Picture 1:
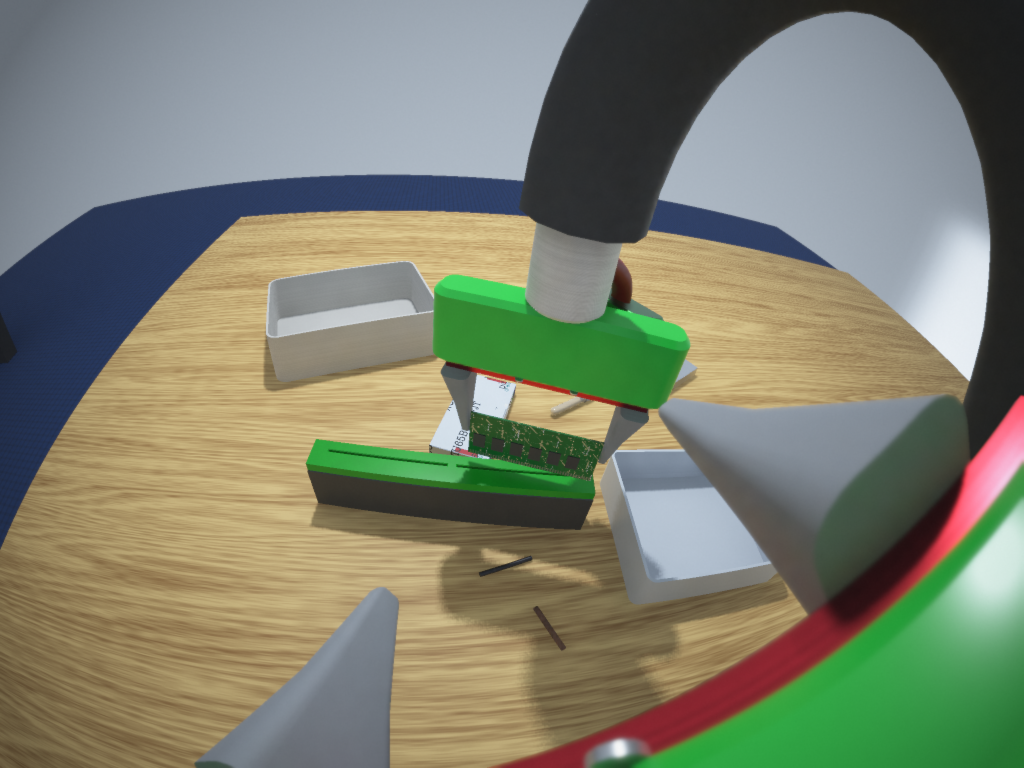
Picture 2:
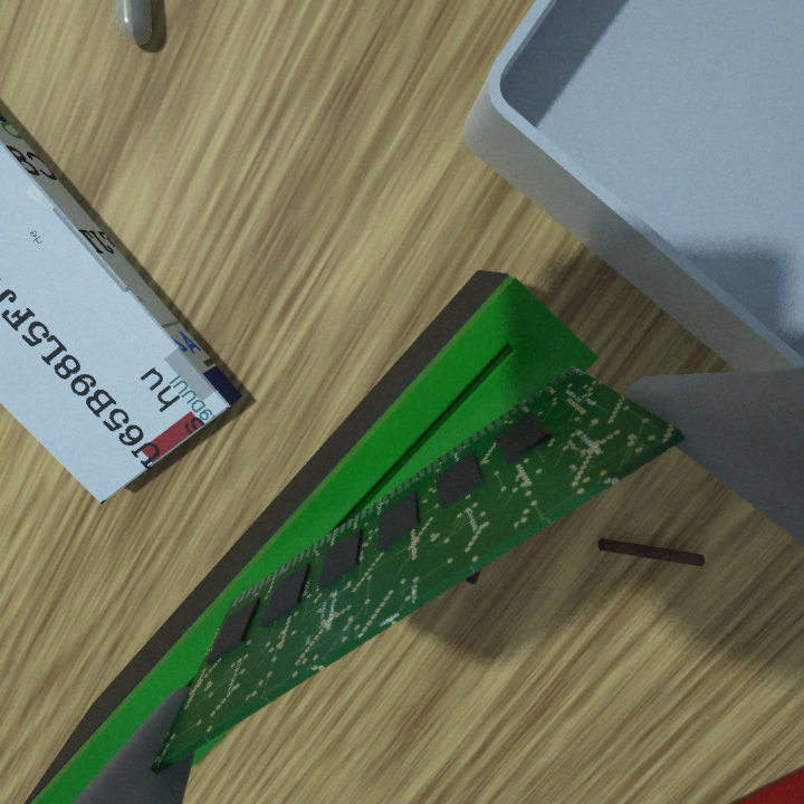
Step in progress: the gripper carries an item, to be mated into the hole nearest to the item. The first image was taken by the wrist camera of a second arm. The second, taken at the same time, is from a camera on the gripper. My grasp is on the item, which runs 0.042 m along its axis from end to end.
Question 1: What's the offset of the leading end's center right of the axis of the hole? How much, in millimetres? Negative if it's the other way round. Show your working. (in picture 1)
Leading end at (528, 466), hole at (518, 471)
Gap along the axis ≈ 8.2 mm
Pushed straight in, it lands at (527, 473)
Its miss has a component of 8.5 px right
Scale that way ≈ 1.3 px/mm
Offset = 8.5 / 1.3 = 6.5 mm
So: 6.5
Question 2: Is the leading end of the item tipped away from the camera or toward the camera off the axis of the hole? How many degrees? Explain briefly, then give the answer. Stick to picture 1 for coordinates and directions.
Leading end at (528, 466)
30 mm back along its center line: (534, 439)
If it were straight, that would be at (535, 439)
The difference has a component of 0.1 px away from the camera
At about 1.0 px/mm, that's 0.1 / 1.0 = 0.1 mm
Its back end leans asin(0.1 / 30) = 0° that way
So: 0°
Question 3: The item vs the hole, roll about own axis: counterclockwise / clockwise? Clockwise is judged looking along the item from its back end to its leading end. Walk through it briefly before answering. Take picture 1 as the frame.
Across its leading end, its midline runs from (471, 451) to (586, 479)
Matched to the hole, that would run from (469, 461) to (586, 470)
So it's rolled about 12° clockwise
So: clockwise
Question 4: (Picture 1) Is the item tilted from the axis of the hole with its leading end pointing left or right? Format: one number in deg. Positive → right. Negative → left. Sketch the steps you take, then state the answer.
Leading end at (528, 466)
30 mm back along its center line: (534, 439)
If it were straight, that would be at (535, 439)
The difference has a component of 0.2 px left
At about 1.41 px/mm, that's 0.2 / 1.41 = 0.1 mm
Its back end leans asin(0.1 / 30) = 0° that way
So: 0
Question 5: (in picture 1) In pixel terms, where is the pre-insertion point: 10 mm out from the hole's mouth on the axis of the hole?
(520, 463)
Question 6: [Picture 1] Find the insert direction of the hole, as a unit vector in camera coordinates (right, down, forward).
[-0.13, 0.77, 0.63]
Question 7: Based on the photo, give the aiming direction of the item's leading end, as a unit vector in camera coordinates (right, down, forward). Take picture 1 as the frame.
[-0.13, 0.77, 0.63]
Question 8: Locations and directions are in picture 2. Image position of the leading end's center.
(393, 493)
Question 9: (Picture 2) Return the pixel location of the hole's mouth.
(373, 493)
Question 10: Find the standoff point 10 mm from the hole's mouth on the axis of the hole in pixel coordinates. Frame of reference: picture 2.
(371, 513)
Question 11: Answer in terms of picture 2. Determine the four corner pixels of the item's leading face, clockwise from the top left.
(240, 594), (562, 372), (566, 378), (244, 599)
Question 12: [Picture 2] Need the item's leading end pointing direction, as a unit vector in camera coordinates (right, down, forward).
[-0.01, -0.27, 0.96]
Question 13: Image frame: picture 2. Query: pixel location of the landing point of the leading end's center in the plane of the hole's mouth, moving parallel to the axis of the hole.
(393, 477)
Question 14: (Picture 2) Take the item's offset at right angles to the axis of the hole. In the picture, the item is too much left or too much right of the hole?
Too much right
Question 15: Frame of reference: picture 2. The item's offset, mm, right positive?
4.8 mm
